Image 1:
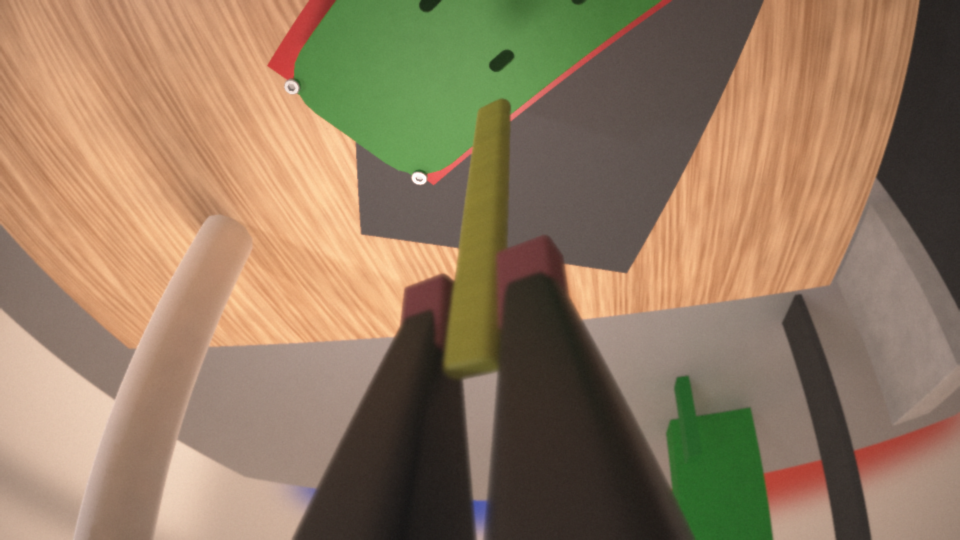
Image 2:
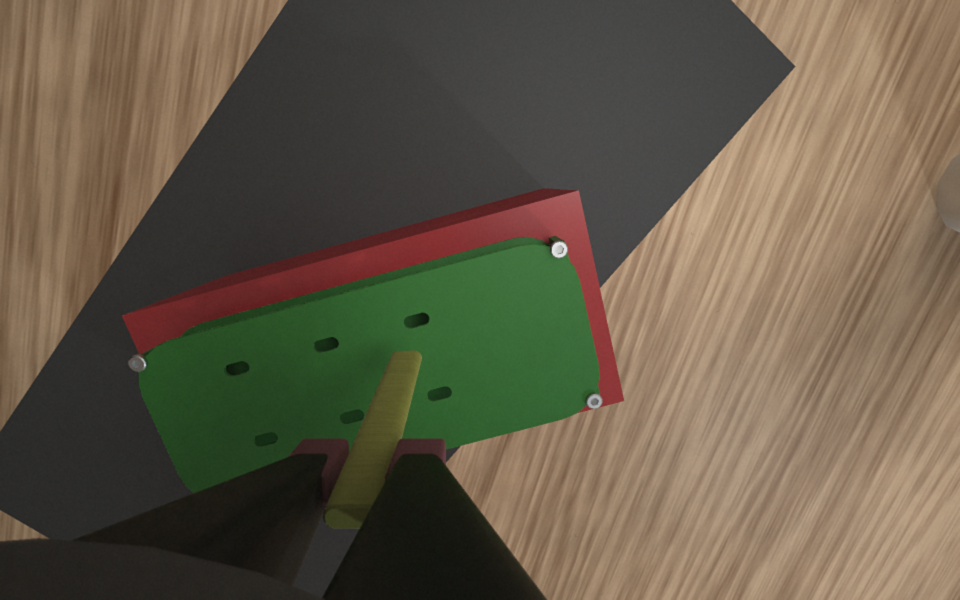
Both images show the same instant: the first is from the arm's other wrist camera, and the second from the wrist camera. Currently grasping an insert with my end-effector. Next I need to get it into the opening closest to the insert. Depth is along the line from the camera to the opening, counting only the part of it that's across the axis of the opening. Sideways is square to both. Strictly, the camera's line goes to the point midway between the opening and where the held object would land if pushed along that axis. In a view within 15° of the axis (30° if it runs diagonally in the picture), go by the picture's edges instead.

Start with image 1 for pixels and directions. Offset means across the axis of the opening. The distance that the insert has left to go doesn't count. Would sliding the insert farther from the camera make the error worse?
No
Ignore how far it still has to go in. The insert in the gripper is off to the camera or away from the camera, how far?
To the camera, 1.0 mm.
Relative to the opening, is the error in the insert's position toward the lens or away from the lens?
Toward the lens
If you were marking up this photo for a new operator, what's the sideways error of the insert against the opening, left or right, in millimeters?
Left, 1.2 mm
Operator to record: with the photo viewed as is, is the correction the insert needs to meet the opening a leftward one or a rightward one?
Rightward
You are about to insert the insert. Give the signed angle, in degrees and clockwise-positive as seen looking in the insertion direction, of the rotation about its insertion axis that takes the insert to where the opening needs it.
-15.1°
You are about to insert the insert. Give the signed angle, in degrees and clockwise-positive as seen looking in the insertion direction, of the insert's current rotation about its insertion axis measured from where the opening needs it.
+15.1°
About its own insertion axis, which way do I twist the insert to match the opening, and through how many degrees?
Counterclockwise, through 15.1 degrees.
